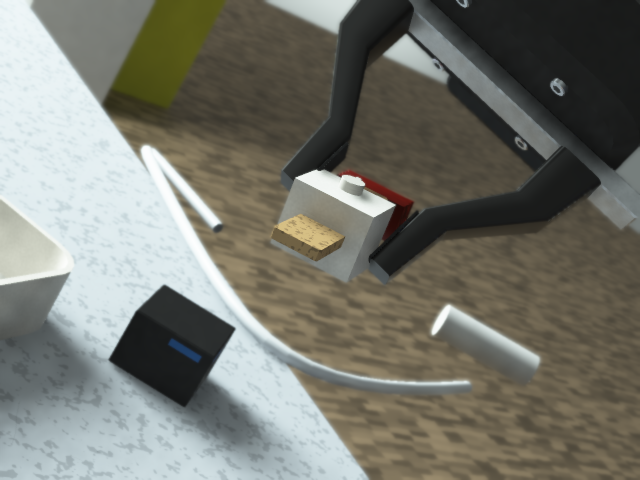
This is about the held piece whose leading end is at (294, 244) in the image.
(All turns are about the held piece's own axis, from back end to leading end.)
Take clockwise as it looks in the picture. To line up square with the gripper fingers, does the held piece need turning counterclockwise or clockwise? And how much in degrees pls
18.2 deg clockwise
